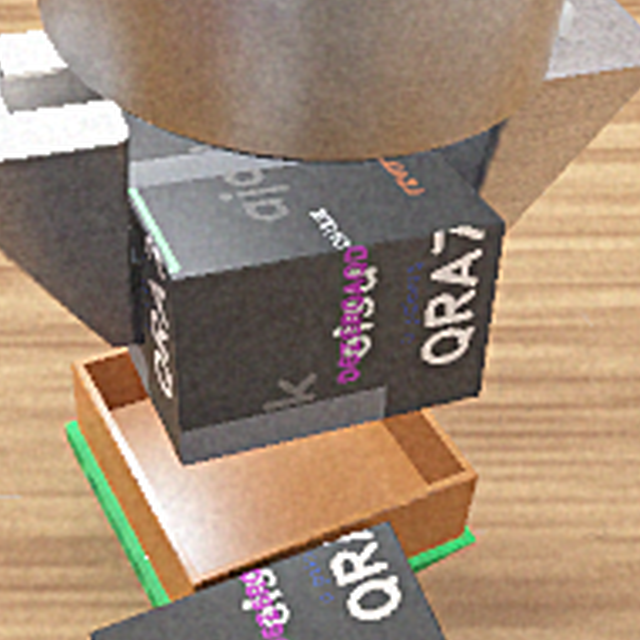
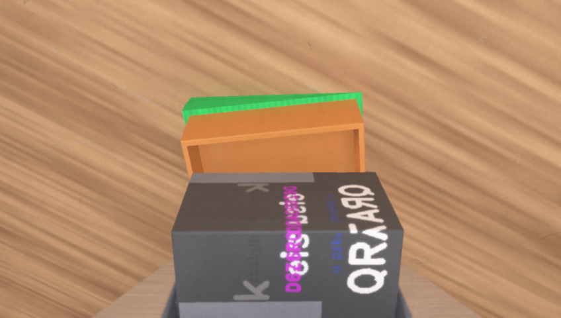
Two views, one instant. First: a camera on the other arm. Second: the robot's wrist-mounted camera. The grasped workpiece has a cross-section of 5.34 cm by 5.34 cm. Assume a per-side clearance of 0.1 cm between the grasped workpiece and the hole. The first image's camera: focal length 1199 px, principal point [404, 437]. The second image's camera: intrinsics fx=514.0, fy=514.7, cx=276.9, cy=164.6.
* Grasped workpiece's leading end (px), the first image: [281, 340]
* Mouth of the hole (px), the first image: [271, 416]
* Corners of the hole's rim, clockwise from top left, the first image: [82, 364], [330, 291], [466, 470], [198, 574]
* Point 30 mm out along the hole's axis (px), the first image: [278, 302]
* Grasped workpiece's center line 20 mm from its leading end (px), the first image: [282, 246]
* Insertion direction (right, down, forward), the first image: [-0.12, 0.66, 0.74]
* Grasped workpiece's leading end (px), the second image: [283, 251]
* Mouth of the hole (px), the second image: [281, 208]
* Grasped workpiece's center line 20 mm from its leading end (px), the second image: [285, 289]
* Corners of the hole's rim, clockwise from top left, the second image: [186, 146], [358, 128], [363, 263], [215, 276]
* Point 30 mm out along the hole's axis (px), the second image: [281, 266]
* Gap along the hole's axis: 21.6 mm
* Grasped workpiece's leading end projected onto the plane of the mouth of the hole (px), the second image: [283, 211]
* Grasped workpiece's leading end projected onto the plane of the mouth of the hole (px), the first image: [276, 420]

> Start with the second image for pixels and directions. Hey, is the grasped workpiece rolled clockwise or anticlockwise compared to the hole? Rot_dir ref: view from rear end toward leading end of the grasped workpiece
Clockwise

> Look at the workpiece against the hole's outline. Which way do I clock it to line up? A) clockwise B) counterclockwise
B

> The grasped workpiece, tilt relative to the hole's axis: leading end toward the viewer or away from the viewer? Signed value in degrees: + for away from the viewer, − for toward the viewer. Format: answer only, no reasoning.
8

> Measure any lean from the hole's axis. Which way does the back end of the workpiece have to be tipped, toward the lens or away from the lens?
Away from the lens

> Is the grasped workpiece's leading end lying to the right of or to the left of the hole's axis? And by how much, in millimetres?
0.6 mm right

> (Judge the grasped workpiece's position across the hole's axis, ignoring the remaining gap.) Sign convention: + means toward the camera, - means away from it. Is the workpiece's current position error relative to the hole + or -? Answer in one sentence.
The error is -.

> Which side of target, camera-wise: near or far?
Far.

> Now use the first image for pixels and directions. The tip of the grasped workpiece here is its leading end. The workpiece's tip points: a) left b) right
b

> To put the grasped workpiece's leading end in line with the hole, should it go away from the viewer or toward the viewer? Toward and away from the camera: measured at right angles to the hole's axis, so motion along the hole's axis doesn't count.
Away

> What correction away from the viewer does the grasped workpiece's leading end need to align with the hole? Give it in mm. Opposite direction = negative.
0.8
